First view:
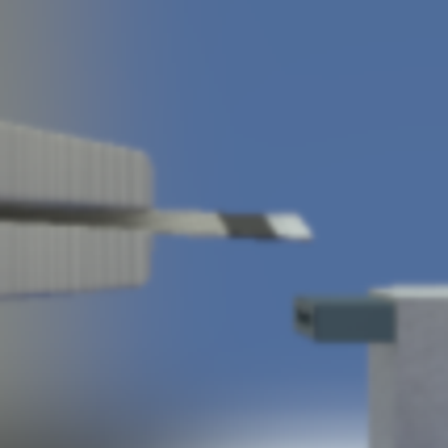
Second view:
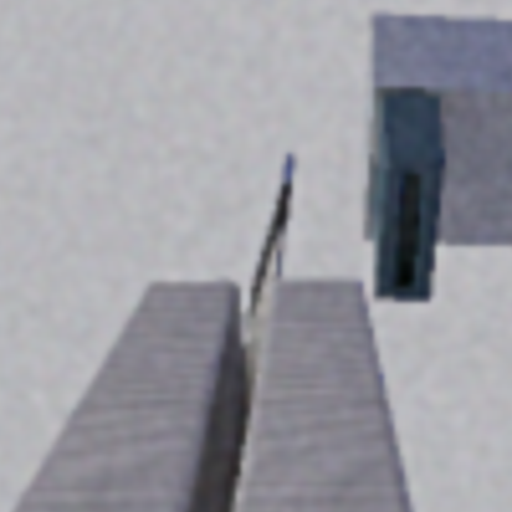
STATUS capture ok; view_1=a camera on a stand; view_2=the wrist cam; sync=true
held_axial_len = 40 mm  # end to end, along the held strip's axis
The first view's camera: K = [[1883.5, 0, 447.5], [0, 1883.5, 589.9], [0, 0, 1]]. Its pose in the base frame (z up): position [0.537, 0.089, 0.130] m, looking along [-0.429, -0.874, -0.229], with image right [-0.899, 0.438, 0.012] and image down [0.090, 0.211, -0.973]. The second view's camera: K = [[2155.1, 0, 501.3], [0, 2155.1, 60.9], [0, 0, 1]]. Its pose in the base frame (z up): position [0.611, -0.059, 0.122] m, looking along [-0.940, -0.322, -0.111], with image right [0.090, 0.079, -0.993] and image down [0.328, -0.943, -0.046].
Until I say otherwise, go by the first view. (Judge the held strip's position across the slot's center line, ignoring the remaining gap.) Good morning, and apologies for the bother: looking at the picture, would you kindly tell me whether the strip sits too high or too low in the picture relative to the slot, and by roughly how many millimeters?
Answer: Too high, by 10.8 mm
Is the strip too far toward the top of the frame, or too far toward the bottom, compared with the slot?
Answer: Too far toward the top
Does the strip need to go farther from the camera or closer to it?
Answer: Farther from the camera, by 2.9 mm.
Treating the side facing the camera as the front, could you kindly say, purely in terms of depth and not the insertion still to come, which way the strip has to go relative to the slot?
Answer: Toward the back
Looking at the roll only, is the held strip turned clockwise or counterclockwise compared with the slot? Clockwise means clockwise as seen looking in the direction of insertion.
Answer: clockwise
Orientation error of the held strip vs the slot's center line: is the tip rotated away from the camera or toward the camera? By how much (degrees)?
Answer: 0°
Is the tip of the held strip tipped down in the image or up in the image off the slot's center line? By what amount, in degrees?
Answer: 3° down
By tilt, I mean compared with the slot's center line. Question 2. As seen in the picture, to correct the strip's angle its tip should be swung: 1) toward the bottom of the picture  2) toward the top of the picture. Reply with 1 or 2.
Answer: 2
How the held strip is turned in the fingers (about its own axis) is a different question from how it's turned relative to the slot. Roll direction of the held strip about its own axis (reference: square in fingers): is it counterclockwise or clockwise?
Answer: clockwise
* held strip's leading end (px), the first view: (304, 228)
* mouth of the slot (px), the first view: (303, 318)
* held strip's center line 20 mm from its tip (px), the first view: (137, 221)
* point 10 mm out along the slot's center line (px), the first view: (222, 319)
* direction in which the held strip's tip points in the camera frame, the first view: [0.96, -0.01, 0.27]
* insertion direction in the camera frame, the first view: [0.96, -0.05, 0.26]
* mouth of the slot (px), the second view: (409, 232)
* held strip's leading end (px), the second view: (275, 206)
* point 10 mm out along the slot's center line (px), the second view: (414, 306)
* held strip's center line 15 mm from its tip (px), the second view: (262, 318)
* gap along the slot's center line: 0.2 mm
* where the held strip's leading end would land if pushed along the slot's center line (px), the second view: (275, 205)
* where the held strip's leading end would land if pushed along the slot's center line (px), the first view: (305, 228)
